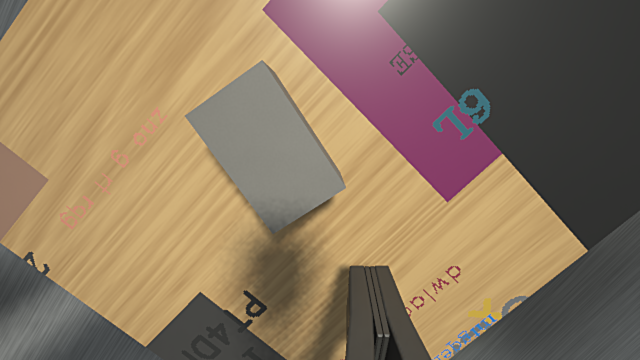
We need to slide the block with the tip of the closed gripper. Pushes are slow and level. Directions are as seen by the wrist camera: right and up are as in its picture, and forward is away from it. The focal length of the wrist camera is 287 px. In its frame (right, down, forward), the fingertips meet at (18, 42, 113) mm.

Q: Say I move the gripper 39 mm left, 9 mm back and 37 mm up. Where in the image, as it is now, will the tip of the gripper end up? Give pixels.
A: (263, 192)

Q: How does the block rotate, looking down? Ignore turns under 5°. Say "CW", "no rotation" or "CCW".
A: CW

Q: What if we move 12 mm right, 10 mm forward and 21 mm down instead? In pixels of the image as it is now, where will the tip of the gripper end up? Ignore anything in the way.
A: (390, 326)

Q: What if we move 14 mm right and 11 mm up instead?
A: (403, 258)
